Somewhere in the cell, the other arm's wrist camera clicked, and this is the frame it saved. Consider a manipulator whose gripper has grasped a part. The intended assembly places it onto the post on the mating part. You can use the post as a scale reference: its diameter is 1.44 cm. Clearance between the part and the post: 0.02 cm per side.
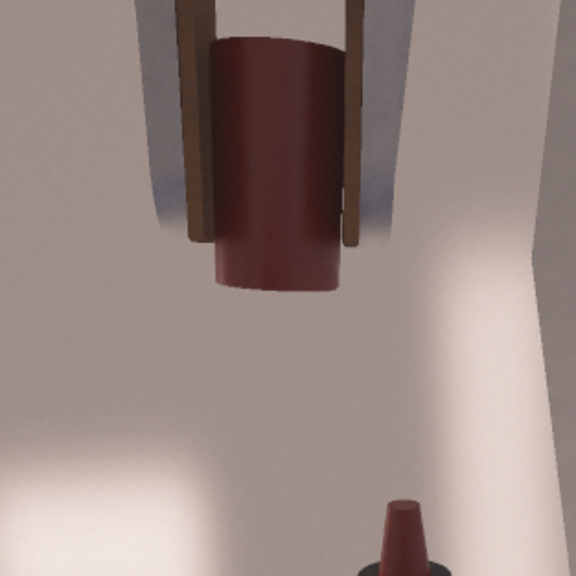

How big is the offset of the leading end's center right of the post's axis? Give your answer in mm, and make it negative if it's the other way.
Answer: -16
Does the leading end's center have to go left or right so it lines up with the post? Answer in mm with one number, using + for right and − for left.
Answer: 16
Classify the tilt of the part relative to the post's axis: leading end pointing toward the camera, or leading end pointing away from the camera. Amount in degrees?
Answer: 0°
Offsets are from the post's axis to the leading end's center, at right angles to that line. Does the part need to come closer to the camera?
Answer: Yes.
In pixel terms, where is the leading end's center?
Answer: [277, 285]
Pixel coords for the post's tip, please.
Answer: [403, 504]
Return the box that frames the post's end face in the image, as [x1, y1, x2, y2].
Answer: [387, 499, 419, 509]
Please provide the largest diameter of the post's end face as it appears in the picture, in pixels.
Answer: 33 px
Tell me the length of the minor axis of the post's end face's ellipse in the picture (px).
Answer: 10 px
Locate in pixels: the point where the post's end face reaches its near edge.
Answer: [404, 509]
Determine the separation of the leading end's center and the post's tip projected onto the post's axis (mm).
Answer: 25 mm
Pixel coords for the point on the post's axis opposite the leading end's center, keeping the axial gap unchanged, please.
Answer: [400, 300]
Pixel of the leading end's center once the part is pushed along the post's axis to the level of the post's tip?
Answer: [289, 449]
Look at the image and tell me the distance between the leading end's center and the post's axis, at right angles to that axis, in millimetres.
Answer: 35 mm
